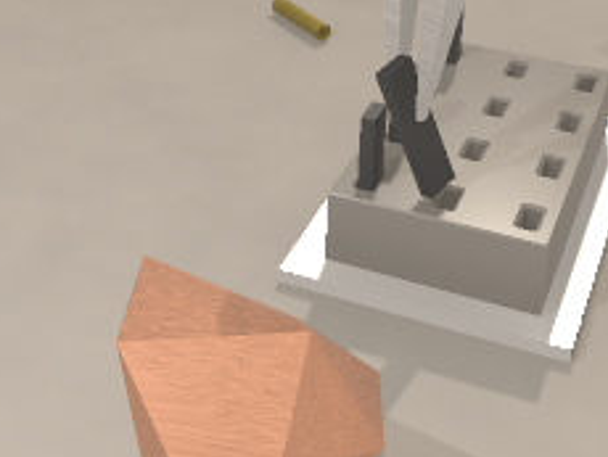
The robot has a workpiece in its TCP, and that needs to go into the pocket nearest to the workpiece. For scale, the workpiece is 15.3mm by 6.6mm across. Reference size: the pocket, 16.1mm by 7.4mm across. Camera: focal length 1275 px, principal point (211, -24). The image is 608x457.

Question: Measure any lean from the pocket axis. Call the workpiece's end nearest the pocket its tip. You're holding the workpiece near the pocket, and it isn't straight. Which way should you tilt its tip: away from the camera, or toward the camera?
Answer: toward
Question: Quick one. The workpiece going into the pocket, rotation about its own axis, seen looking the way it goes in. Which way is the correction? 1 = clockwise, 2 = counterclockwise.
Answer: 2
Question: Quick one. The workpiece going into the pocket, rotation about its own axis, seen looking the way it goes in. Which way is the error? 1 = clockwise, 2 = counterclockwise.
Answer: 1
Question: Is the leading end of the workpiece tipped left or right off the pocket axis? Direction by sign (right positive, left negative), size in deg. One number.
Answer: 21
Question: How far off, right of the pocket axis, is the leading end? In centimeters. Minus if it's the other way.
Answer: -0.4
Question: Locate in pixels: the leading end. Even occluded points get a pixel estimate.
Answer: (438, 186)
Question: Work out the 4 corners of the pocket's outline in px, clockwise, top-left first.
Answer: (444, 185), (462, 189), (451, 209), (434, 205)
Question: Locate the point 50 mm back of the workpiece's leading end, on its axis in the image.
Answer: (400, 86)
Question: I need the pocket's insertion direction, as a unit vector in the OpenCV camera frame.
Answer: [0.00, 0.92, 0.39]
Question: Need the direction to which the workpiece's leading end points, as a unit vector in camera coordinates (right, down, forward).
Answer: [0.36, 0.85, 0.38]
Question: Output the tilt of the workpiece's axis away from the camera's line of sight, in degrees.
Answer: 55°
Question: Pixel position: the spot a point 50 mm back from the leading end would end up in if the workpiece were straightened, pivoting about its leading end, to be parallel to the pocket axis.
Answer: (447, 77)
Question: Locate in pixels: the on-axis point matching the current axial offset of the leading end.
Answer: (449, 189)
